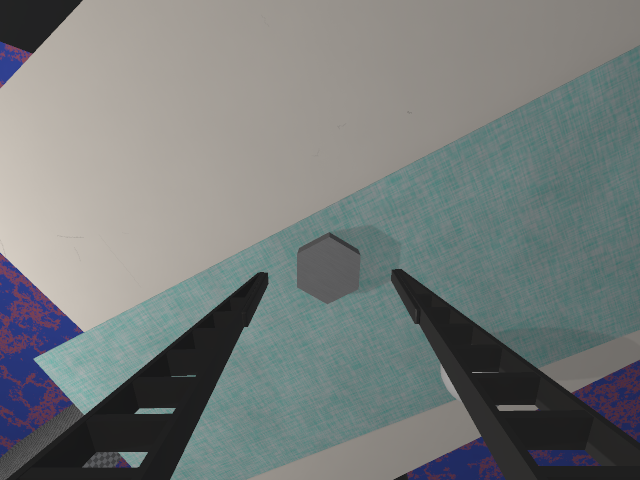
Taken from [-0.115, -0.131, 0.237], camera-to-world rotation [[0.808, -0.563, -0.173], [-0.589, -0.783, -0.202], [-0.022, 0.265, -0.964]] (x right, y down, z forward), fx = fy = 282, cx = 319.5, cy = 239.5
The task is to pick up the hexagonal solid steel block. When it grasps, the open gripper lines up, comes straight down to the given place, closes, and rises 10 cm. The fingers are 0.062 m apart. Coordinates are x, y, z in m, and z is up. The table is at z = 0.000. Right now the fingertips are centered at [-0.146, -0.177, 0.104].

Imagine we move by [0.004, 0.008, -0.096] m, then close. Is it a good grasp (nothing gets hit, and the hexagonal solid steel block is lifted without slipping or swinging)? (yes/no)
no

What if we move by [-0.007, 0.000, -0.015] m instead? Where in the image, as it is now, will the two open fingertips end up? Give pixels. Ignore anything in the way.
[263, 274] and [373, 271]

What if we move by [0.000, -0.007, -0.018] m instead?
[282, 274] and [390, 272]

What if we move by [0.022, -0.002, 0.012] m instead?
[303, 264] and [441, 261]

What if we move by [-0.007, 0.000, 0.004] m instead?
[255, 288] and [379, 285]

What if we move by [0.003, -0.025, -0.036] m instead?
[307, 281] and [403, 279]

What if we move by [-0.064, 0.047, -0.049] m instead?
[166, 248] and [256, 245]

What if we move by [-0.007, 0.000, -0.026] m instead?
[268, 266] and [371, 264]

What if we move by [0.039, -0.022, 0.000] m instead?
[356, 268] and [481, 265]
